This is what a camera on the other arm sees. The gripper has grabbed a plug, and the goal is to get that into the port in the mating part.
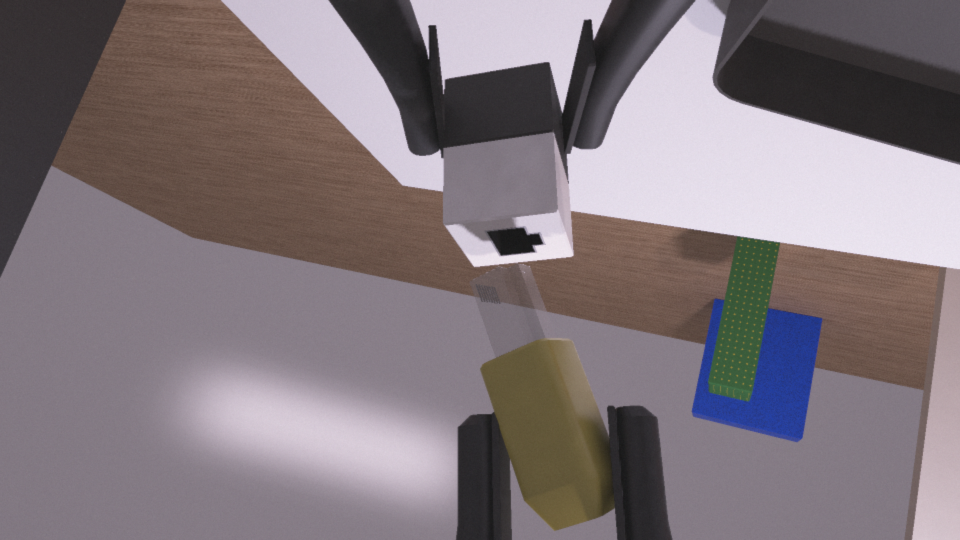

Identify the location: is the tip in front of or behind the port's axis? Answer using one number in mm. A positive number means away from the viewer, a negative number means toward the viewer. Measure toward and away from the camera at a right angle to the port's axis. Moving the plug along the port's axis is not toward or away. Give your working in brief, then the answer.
Tip at (498, 276), port at (511, 242)
Gap along the axis ≈ 7.1 mm
Pushed straight in, it lands at (498, 241)
Its miss has a component of 1.1 px toward the viewer
Scale that way ≈ 2.13 px/mm
Offset = 1.1 / 2.13 = 0.5 mm
Final answer: -0.5
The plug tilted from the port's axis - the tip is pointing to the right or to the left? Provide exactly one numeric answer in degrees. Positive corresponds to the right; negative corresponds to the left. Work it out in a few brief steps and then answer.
Tip at (498, 276)
30 mm back along its center line: (555, 432)
If it were straight, that would be at (502, 440)
The difference has a component of 53.2 px to the right
At about 5.82 px/mm, that's 53.2 / 5.82 = 9.1 mm
Its back end leans asin(9.1 / 30) = 18° that way, so its tip points to the left
Final answer: -18
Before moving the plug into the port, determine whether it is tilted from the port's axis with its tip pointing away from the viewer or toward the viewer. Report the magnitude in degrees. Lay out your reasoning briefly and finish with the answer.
If it were straight, the plug would be seen about 69° from end-on
It's seen about 75° from end-on
Its back end leans 75 - 69 = 6° away from the viewer, so its tip points toward the viewer
Final answer: Toward, 6 degrees
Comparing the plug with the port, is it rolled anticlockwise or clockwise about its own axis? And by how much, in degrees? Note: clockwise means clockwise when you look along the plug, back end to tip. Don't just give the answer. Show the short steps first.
Across its tip, its midline runs from (479, 285) to (518, 266)
Matched to the port, that would run from (477, 284) to (520, 267)
So it's rolled about 17° anticlockwise
Final answer: Anticlockwise, 17 degrees
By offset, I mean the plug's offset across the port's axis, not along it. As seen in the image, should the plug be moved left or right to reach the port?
Right
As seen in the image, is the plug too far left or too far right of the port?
Too far left
